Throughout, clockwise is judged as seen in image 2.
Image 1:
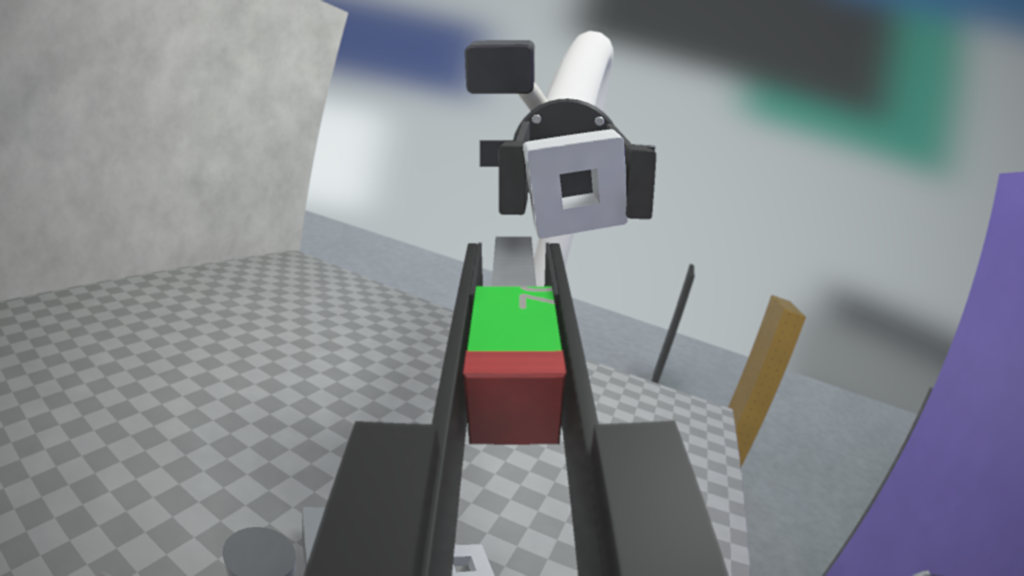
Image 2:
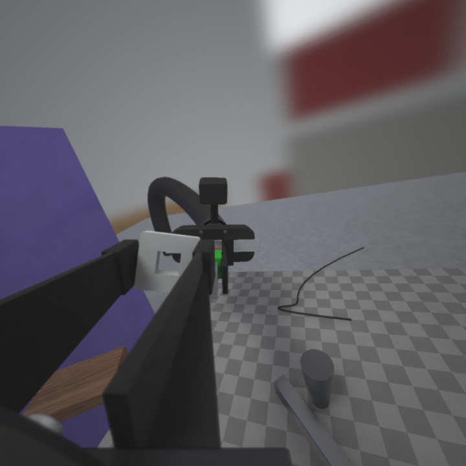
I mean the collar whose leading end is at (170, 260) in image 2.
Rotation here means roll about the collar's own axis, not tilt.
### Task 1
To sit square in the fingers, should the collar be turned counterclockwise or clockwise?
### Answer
counterclockwise
